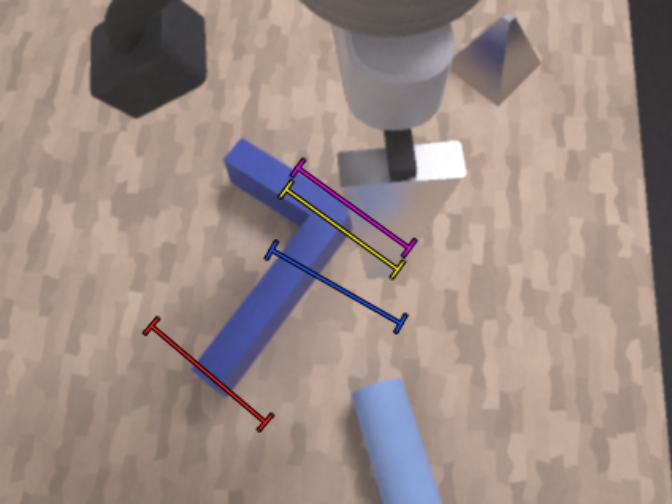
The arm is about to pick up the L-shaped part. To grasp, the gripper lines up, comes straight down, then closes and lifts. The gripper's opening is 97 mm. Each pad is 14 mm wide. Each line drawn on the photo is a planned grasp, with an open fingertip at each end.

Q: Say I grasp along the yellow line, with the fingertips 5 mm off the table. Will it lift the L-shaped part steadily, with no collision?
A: No.
